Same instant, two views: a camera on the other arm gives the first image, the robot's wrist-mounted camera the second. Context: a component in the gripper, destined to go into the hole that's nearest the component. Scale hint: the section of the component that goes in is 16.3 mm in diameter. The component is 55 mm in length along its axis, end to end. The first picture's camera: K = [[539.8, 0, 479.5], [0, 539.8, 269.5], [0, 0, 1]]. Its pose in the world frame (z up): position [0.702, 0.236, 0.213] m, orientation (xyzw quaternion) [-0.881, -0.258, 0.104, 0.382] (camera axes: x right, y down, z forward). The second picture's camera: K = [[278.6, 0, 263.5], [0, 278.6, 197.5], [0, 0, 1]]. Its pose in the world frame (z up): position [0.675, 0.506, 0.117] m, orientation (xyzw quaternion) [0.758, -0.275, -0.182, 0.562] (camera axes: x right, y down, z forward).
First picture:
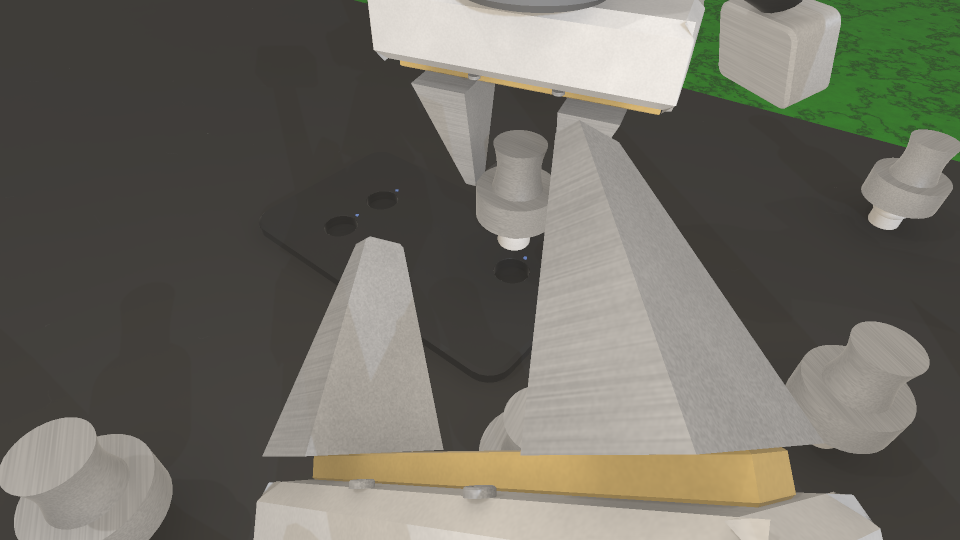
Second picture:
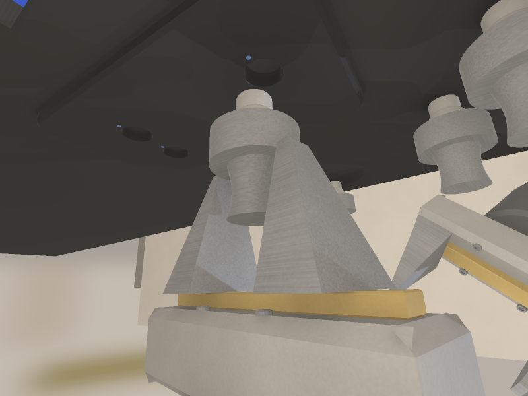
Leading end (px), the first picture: (513, 240)
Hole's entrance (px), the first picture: (511, 270)
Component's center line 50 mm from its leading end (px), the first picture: (519, 154)
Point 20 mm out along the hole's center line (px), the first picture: (513, 241)
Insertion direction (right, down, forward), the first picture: [-0.01, 0.73, 0.69]
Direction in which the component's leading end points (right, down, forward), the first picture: [-0.01, 0.73, 0.69]
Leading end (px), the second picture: (254, 100)
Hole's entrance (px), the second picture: (263, 74)
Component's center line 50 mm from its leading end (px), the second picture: (256, 206)
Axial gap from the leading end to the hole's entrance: 16.2 mm
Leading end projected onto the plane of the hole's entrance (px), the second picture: (253, 71)
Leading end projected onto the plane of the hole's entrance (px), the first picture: (511, 263)
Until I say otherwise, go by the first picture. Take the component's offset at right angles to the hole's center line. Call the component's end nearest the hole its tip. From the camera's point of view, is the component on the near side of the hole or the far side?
The far side.
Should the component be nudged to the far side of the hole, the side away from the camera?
No
